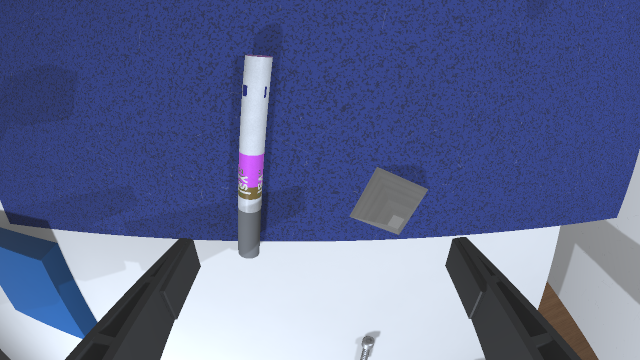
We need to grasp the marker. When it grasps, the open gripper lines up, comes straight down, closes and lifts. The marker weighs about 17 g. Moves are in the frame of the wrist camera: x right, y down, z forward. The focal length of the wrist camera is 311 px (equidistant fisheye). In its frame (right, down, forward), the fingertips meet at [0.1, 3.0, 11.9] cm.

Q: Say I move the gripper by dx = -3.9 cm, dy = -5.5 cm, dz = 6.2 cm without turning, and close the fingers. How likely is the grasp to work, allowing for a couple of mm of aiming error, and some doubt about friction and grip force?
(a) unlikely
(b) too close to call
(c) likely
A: a
